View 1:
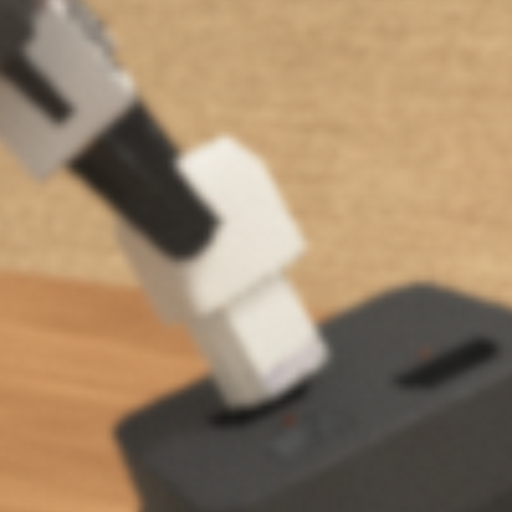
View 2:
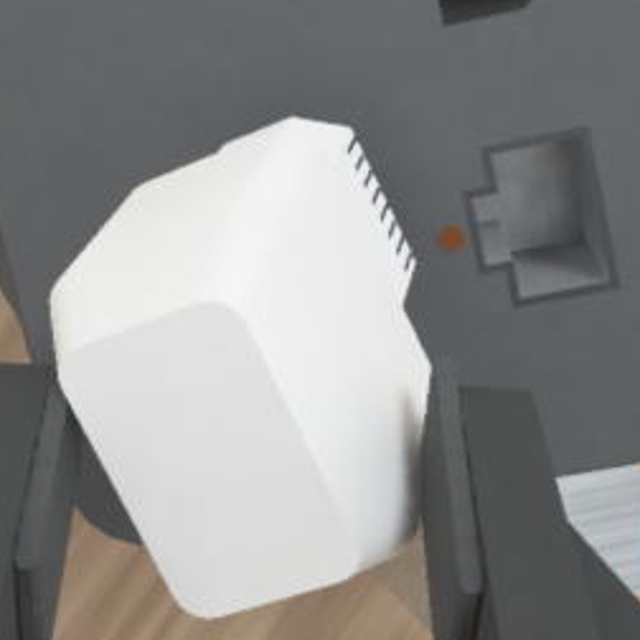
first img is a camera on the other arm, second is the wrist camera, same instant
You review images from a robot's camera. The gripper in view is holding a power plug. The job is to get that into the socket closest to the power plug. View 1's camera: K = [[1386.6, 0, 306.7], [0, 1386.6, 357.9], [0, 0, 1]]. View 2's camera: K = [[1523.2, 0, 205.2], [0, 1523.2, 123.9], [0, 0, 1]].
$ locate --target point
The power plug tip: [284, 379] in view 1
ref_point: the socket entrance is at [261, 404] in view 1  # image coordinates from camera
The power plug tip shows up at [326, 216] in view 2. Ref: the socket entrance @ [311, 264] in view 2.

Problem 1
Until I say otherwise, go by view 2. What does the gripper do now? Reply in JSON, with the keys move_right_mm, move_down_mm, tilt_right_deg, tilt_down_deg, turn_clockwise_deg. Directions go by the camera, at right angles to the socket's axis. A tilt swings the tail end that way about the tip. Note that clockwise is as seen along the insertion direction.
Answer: {"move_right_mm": -1.3, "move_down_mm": 5.0, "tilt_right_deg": 8, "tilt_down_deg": -8, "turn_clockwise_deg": 12}
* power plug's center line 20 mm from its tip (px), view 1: [227, 274]
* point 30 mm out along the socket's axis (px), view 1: [202, 241]
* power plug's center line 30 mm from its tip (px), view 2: [245, 387]
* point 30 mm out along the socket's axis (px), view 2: [292, 384]
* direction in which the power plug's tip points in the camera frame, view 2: [0.24, -0.30, 0.92]
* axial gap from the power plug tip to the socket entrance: 3.3 mm
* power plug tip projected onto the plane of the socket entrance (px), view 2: [327, 207]
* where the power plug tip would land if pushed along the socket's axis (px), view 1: [290, 396]
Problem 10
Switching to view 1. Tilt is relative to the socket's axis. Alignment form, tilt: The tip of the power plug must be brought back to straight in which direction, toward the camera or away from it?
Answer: The tip must be brought back 7° away from the camera.
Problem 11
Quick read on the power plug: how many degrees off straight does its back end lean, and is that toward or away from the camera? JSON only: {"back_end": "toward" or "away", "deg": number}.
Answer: {"back_end": "away", "deg": 7}
